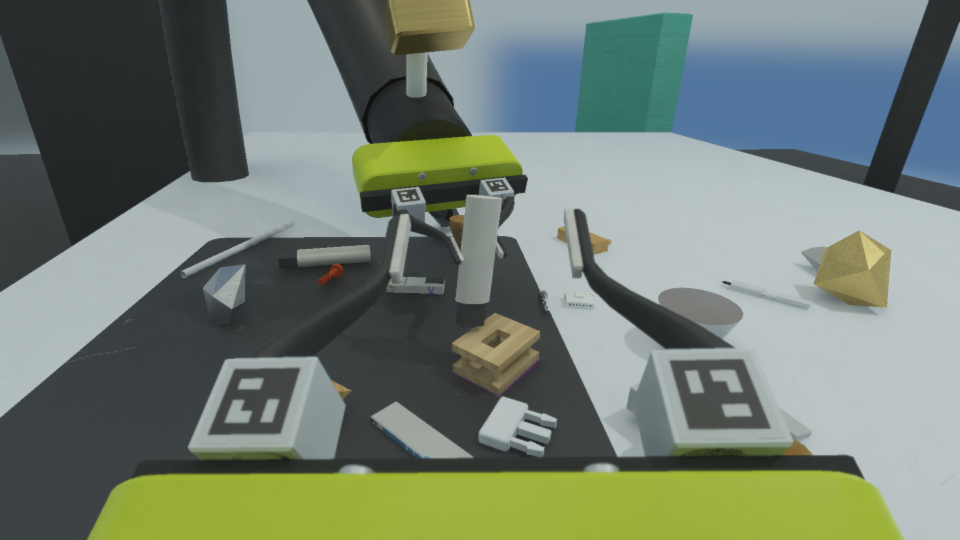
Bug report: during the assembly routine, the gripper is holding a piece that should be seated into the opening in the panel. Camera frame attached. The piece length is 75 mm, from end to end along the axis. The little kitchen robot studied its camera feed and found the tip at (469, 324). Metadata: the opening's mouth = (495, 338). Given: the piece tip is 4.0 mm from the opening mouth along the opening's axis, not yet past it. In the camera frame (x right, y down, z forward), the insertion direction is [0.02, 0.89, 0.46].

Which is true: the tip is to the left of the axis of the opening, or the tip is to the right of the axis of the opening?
left
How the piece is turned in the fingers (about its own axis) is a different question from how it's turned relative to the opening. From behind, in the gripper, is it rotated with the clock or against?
against
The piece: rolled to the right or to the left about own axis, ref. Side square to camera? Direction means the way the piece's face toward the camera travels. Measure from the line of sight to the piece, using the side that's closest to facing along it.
right
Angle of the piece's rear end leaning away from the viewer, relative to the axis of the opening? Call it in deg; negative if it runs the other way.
13
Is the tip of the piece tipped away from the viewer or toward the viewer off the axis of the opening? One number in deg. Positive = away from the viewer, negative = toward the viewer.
-13
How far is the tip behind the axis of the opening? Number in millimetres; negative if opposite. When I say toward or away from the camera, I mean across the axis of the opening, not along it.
8.9
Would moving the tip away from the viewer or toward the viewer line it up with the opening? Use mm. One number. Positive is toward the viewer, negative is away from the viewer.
8.9
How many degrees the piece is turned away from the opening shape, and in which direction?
23° clockwise
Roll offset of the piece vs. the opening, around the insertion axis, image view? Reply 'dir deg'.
cw 23
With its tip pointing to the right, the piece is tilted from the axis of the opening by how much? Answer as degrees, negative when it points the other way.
-8
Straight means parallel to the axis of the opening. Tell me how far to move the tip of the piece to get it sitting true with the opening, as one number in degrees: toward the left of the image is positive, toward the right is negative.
-8°
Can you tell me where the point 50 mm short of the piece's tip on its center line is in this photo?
(479, 241)
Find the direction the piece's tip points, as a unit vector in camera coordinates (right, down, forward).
[-0.11, 0.96, 0.24]
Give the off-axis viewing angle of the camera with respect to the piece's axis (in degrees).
70°
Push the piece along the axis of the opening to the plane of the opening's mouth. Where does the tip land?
(469, 330)
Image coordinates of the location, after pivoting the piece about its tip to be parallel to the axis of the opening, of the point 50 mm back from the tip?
(467, 247)
